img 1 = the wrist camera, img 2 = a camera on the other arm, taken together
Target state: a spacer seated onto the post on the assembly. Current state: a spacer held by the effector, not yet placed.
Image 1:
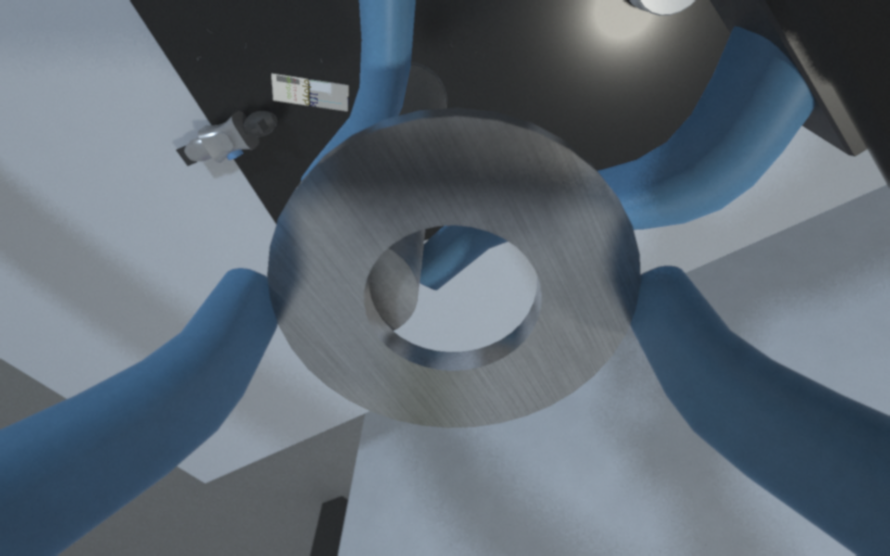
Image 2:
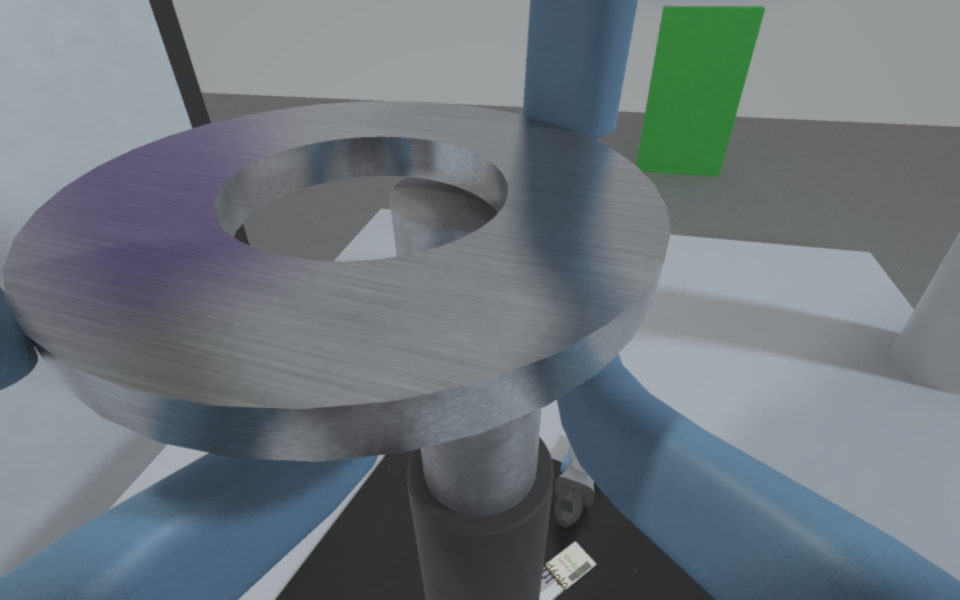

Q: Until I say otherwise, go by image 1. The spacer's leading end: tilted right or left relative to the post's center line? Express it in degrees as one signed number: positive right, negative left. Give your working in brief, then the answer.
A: Leading end at (452,288)
10 mm back along its center line: (452,321)
If it were straight, that would be at (452,324)
The difference has a component of 0.6 px left
At about 6.08 px/mm, that's 0.6 / 6.08 = 0.1 mm
Its rear end leans asin(0.1 / 10) = 1° that way, so its leading end points right
Final answer: 1
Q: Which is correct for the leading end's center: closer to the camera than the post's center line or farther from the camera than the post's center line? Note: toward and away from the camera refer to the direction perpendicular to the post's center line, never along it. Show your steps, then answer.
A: Image 1: leading end at (452,288), post at (356,291)
Image 2: leading end at (372,229), post at (474,192)
Let g be the gap along the axis, d the offset away from image 1's camera, and s the offset to the right in image 1
s ≈ 17.3 mm
In image 1 it looks -5.2 mm out along the axis: 0.62 g + 0.78 d - 0.12 s = -5.2
In image 2 it looks -3.9 mm out along the axis: 0.92 g + 0.33 d - 0.21 s = -3.9
Solving: g = 1.6 mm, d = -5.3 mm
Final answer: closer
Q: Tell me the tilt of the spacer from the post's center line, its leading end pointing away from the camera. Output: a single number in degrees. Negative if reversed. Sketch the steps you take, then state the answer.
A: Leading end at (452,288)
10 mm back along its center line: (452,321)
If it were straight, that would be at (452,324)
The difference has a component of 2.1 px closer to the camera
At about 4.73 px/mm, that's 2.1 / 4.73 = 0.4 mm
Its rear end leans asin(0.4 / 10) = 2° that way, so its leading end points farther from the camera
Final answer: 2
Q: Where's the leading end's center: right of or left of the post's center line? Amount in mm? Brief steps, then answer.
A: Leading end at (452,288), post at (356,291)
Gap along the axis ≈ 1.5 mm
Pushed straight on, it lands at (452,283)
Its miss has a component of 93.7 px right
Scale that way ≈ 5.42 px/mm
Offset = 93.7 / 5.42 = 17.3 mm
Final answer: 17.3 mm right
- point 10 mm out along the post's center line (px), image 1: (346,326)
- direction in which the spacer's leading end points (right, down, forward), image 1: [0.02, -0.55, 0.83]
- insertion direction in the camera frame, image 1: [0.02, -0.59, 0.81]
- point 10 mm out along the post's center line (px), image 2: (472,116)
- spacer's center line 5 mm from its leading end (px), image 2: (367,188)
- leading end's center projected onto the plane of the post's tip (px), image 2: (374,241)
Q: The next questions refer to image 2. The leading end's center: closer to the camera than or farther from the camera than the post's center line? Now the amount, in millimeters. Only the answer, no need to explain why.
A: 12.5 mm closer
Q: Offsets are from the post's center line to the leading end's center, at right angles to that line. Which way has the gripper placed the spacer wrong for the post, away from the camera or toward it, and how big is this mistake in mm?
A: Toward the camera, 12.5 mm.
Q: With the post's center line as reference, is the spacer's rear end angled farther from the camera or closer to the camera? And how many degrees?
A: 2° closer
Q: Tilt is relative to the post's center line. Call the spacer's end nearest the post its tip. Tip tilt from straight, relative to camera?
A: 2° away from the camera.
